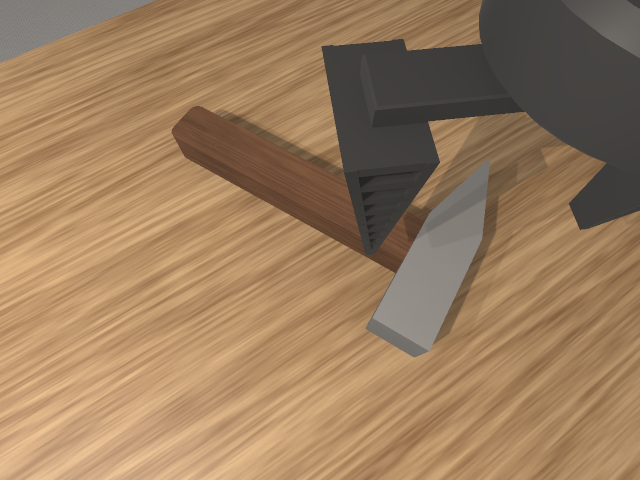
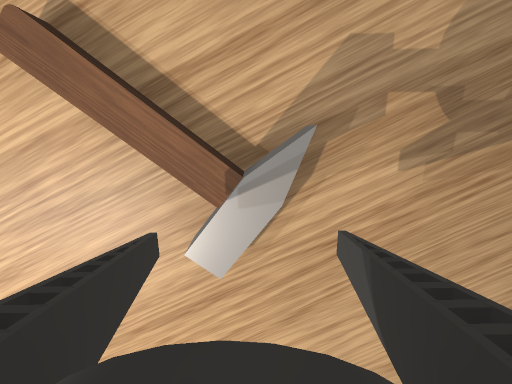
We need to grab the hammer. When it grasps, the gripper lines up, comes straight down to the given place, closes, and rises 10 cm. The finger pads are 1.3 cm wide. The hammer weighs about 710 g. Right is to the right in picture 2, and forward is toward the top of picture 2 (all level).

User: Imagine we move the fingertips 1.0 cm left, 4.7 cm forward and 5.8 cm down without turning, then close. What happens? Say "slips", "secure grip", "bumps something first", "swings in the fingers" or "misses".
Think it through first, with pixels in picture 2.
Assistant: Open fingertips: [169, 142] and [301, 141]
Their height above the table: 0.9 cm
Way in: a finger hits the hammer at [314, 132].
Answer: bumps something first

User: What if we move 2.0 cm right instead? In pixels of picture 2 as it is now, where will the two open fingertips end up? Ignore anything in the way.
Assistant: [199, 243] and [377, 241]

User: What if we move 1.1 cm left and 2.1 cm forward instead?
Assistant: [130, 204] and [317, 202]
